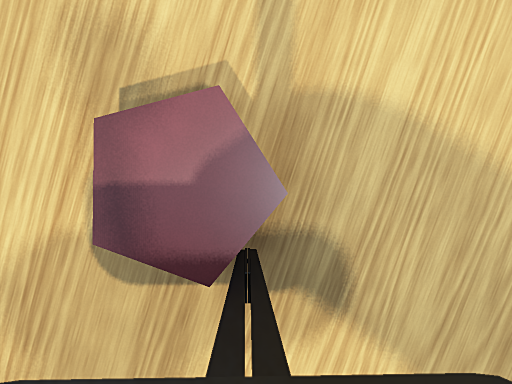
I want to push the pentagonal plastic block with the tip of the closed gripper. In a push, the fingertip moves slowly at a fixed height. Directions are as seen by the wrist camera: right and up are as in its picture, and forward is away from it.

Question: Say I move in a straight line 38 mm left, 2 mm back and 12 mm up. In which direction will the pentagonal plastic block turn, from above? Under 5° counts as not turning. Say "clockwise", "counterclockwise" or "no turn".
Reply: clockwise

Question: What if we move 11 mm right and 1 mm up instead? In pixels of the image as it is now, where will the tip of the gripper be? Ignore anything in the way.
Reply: [273, 258]

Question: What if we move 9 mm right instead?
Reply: [267, 262]
